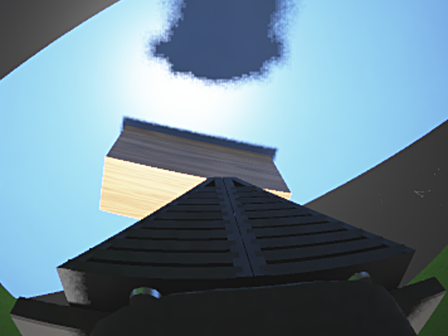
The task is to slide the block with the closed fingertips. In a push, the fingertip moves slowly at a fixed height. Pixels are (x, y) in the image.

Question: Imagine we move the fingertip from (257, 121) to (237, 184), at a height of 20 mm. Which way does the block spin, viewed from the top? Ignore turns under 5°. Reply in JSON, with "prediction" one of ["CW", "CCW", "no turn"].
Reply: {"prediction": "CW"}

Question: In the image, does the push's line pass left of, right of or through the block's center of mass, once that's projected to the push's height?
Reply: Right of it

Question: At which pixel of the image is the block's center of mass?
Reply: (194, 181)

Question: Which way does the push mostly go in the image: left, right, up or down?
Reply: down
